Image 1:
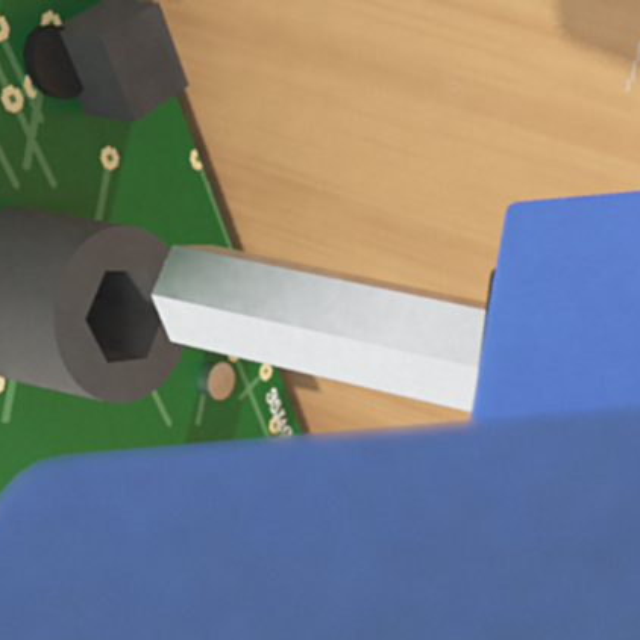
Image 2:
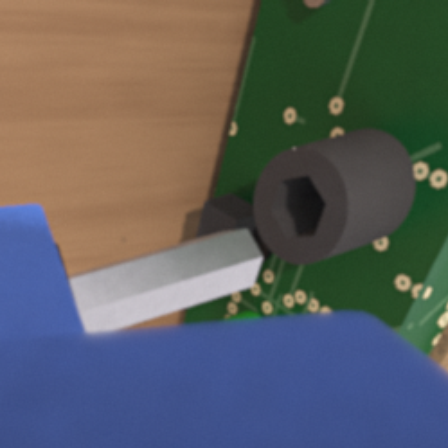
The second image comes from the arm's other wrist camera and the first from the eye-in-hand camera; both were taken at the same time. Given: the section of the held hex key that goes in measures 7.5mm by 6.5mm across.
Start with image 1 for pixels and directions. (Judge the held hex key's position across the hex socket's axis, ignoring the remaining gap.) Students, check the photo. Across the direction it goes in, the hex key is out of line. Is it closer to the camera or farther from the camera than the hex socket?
Closer
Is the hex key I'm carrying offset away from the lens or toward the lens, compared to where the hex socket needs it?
It's offset toward the lens.
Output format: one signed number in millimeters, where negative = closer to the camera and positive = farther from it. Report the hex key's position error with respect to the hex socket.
-3.0
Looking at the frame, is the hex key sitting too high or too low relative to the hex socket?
Too high
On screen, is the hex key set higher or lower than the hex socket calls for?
higher
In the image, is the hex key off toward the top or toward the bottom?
Top
